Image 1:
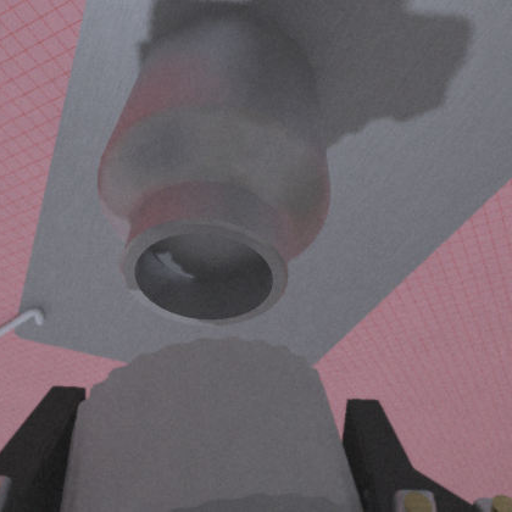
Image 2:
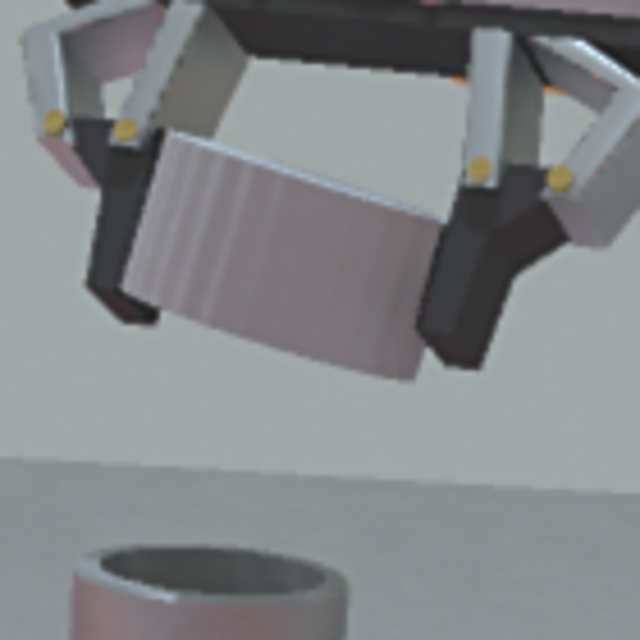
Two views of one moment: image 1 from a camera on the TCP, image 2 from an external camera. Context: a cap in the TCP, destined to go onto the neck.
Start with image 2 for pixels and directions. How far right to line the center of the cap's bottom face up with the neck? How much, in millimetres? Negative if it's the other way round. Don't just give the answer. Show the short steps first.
Leading end at [269, 334], neck at [212, 570]
Gap along the axis ≈ 43.9 mm
Pushed straight on, it lands at [252, 569]
Its miss has a component of 39.3 px right
Scale that way ≈ 5.38 px/mm
Offset = 39.3 / 5.38 = 7.3 mm
So: -7.3
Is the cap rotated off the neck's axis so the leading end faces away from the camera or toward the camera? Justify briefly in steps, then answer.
If it were straight, the cap would be seen about 83° from end-on
It's seen about 86° from end-on
Its rear end leans 86 - 83 = 3° away from the camera, so its leading end points toward the camera
So: Toward
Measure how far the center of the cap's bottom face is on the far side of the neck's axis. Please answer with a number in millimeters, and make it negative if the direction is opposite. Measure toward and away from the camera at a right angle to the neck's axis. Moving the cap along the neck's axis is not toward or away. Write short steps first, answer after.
Image 2: leading end at [269, 334], neck at [212, 570]
Image 1: leading end at [205, 419], neck at [204, 280]
Let g be the gap along the axis, d the offset away from image 2's camera, and s the offset to the right in image 2
s ≈ 7.3 mm
In image 2 it looks 43.7 mm out along the axis: 0.98 g + 0.2 d = 43.7
In image 1 it looks 30.8 mm out along the axis: 0.79 g - 0.52 d - 0.31 s = 30.8
Solving: g = 43.9 mm, d = 3.2 mm
So: 3.2
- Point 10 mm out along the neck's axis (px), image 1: [200, 308]
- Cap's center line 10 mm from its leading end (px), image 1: [209, 463]
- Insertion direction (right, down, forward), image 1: [0.01, -0.65, 0.76]
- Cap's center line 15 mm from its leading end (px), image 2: [293, 254]
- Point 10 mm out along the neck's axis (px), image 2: [216, 517]
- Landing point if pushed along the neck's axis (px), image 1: [221, 268]
